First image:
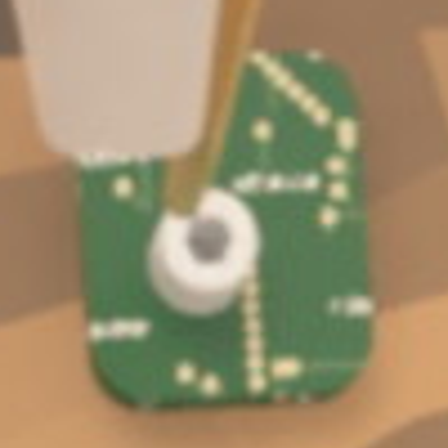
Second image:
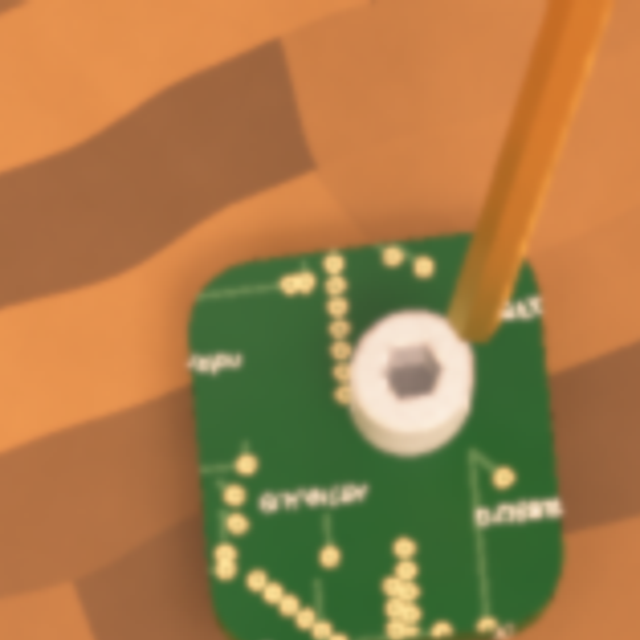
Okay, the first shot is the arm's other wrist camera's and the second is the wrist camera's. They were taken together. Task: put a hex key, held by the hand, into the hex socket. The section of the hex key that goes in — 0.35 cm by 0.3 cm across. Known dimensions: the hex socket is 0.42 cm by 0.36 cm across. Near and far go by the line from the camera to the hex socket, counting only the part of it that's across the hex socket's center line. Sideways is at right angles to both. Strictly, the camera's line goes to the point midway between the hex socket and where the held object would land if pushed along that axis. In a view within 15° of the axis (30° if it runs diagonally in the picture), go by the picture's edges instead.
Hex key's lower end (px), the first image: (183, 199)
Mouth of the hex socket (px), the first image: (209, 239)
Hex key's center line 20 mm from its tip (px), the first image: (199, 130)
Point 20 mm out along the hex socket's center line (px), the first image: (261, 132)
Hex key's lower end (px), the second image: (472, 322)
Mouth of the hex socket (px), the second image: (412, 369)
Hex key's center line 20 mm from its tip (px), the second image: (534, 140)
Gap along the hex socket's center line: 8 mm
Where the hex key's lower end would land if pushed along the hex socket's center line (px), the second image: (465, 365)
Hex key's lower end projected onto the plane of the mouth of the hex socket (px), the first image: (166, 239)

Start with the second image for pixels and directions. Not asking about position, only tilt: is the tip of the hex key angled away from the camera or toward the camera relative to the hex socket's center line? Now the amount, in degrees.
Toward, 10 degrees

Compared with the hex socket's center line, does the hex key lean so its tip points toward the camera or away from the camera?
Toward

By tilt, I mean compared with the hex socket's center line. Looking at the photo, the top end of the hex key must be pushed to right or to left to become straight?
left

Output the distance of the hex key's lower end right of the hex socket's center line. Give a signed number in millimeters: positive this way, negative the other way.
4

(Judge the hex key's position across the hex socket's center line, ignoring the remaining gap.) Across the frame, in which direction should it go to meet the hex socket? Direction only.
left

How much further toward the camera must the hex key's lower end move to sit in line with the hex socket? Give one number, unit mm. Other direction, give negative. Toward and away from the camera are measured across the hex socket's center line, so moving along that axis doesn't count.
1

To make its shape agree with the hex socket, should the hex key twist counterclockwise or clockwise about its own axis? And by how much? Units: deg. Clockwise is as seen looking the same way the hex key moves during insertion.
Counterclockwise, 5 degrees

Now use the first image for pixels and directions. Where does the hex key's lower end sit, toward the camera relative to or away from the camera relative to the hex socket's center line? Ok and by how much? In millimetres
Toward, 2 mm

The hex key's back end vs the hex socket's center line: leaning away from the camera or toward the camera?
Toward

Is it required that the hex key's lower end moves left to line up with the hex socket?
No
